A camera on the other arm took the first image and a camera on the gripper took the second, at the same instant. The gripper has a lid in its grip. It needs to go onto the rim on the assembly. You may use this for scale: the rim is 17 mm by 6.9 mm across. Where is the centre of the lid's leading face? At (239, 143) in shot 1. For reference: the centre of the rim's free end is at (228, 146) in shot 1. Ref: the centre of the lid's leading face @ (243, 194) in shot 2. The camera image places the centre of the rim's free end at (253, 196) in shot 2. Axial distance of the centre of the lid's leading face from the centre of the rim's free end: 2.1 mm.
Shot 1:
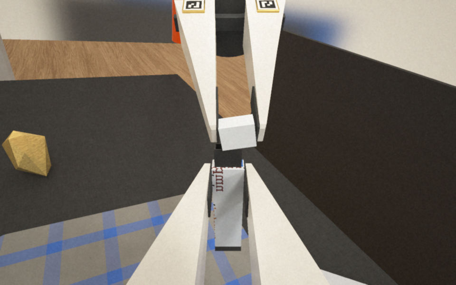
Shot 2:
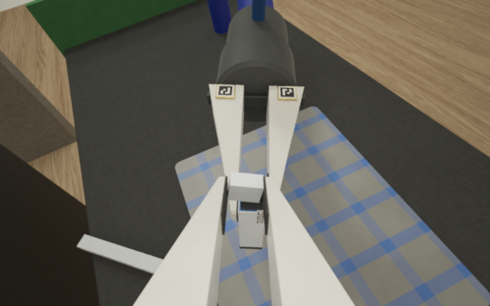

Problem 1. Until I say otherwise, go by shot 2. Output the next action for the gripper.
Tilt the lid's tail end 8 degrees left and 7 degrees towards the camera, pivoting on its leading end. Shift the lid 6.7 mm right. Then guide it straight on.

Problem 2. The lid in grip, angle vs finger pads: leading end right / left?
Left

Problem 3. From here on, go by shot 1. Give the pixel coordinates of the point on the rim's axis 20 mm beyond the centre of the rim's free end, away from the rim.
(228, 117)

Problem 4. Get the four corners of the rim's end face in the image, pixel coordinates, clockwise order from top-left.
(214, 143), (241, 143), (242, 149), (213, 149)

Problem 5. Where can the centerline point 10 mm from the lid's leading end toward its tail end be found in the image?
(237, 130)

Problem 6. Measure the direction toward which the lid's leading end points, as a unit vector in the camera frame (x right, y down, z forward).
[0.14, 0.77, 0.62]

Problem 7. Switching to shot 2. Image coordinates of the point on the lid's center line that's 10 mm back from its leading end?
(245, 186)

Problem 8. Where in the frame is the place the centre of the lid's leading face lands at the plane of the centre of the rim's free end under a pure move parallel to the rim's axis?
(243, 196)

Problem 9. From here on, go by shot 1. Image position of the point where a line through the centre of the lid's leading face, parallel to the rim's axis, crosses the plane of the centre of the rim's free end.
(238, 146)
